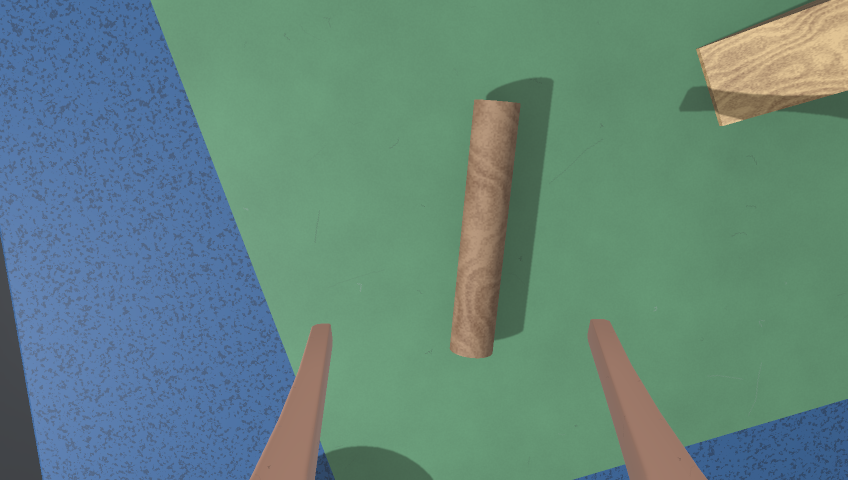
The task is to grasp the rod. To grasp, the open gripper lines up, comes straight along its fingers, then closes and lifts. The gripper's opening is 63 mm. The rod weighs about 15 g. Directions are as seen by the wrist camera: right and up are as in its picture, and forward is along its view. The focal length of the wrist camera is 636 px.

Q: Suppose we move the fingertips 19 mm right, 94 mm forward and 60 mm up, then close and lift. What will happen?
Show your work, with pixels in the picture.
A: Open fingertips: (415, 145) and (575, 143)
Their height above the table: 8 mm
Way in: clear.
The fingers overlap it by 13 mm from their tips.
Width at the pads: 18 mm
Once gripped, the pads press on it about 5° from head-on.
Weight: about 15 g
Center of mass: (483, 230)
The pads can hold that.
Answer: It's held firmly, and lifts cleanly.

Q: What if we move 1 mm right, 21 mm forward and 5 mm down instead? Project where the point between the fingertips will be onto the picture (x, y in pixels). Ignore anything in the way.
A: (459, 337)

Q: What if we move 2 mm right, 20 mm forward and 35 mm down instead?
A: (462, 445)

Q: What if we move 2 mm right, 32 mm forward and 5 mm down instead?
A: (460, 333)
